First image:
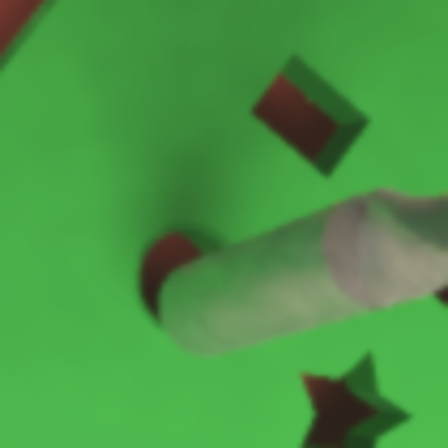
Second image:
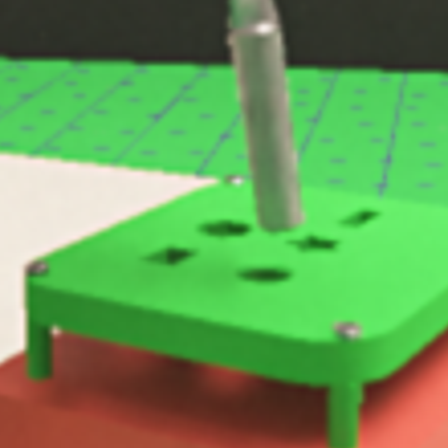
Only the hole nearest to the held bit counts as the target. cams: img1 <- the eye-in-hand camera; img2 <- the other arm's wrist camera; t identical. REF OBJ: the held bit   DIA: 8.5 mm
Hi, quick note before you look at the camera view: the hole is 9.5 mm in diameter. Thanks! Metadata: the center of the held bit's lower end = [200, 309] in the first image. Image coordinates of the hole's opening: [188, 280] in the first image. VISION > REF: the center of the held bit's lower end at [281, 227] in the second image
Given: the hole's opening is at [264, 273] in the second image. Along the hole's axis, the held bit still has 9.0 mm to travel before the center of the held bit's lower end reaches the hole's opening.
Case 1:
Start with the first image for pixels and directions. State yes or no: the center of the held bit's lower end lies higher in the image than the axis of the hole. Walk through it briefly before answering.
Leading end at [200, 309], hole at [188, 280]
Gap along the axis ≈ 9.0 mm
Pushed straight in, it lands at [168, 307]
Its miss has a component of 28.5 px toward the bottom of the picture
Scale that way ≈ 10.74 px/mm
Offset = 28.5 / 10.74 = 2.7 mm
So: No

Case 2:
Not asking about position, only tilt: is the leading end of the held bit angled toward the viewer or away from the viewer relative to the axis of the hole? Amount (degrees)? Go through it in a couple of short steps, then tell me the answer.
Leading end at [200, 309]
30 mm back along its center line: [345, 260]
If it were straight, that would be at [332, 318]
The difference has a component of 13.1 px away from the viewer
At about 12.26 px/mm, that's 13.1 / 12.26 = 1.1 mm
Its tail end leans asin(1.1 / 30) = 2° that way, so its leading end points toward the viewer
So: Toward, 2 deg

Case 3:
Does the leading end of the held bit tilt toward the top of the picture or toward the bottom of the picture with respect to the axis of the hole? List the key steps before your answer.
Leading end at [200, 309]
30 mm back along its center line: [345, 260]
If it were straight, that would be at [332, 318]
The difference has a component of 59.2 px toward the top of the picture
At about 13.29 px/mm, that's 59.2 / 13.29 = 4.5 mm
Its tail end leans asin(4.5 / 30) = 9° that way, so its leading end points toward the bottom of the picture
So: Down

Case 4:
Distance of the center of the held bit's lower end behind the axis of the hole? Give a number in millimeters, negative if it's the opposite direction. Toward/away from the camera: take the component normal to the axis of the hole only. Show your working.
The first image: leading end at [200, 309], hole at [188, 280]
The second image: leading end at [281, 227], hole at [264, 273]
Let g be the gap along the axis, d the offset away from the first image's camera, and s the offset downward in the first image
s ≈ 2.7 mm
In the first image it looks 1.1 mm out along the axis: 0.32 g + 0.95 d - 0.02 s = 1.1
In the second image it looks 8.1 mm out along the axis: 0.95 g + 0.31 d + 0.04 s = 8.1
Solving: g = 9.0 mm, d = -1.8 mm
So: -1.8

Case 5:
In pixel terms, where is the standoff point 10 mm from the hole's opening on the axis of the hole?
[225, 281]

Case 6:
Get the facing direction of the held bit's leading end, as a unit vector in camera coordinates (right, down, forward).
[-0.31, 0.24, 0.92]

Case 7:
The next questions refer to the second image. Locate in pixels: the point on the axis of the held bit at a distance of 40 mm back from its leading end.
[250, 1]

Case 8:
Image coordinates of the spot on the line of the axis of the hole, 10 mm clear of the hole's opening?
[265, 219]

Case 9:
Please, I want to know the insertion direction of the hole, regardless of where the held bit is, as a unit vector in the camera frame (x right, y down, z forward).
[0.00, 0.95, 0.31]

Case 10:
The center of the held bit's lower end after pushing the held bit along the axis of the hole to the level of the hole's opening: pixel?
[280, 275]

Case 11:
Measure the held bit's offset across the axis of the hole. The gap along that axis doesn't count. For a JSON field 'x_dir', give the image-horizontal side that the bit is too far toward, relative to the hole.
right

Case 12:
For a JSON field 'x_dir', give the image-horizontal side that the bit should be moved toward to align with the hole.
left
